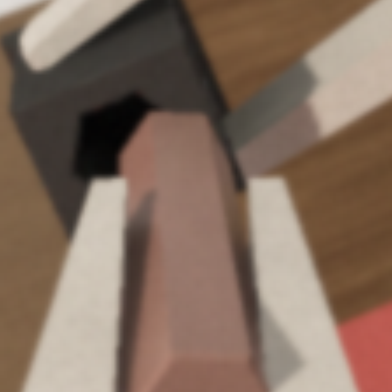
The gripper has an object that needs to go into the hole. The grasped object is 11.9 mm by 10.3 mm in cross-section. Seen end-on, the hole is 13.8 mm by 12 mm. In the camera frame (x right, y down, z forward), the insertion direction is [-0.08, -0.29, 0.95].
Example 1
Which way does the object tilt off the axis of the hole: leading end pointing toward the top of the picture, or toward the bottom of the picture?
Up
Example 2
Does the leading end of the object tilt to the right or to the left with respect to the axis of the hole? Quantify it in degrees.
Right, 2°
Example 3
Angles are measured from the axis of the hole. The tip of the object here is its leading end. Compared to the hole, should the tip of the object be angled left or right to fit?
Left.
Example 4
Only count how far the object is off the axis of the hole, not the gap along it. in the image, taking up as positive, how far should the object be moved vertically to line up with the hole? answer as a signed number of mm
-2.2 mm
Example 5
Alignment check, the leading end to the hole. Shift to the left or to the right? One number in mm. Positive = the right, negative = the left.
-4.4
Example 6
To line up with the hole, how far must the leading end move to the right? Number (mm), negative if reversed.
-4.4
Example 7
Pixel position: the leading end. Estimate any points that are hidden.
(174, 157)
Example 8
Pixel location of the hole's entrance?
(130, 151)
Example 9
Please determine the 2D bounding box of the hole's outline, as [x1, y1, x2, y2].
[76, 96, 184, 205]
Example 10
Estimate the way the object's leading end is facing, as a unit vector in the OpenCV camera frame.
[-0.05, -0.31, 0.95]
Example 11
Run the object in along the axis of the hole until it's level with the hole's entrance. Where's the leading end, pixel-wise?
(168, 132)
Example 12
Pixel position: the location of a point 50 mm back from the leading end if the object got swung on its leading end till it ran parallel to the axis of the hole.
(212, 307)
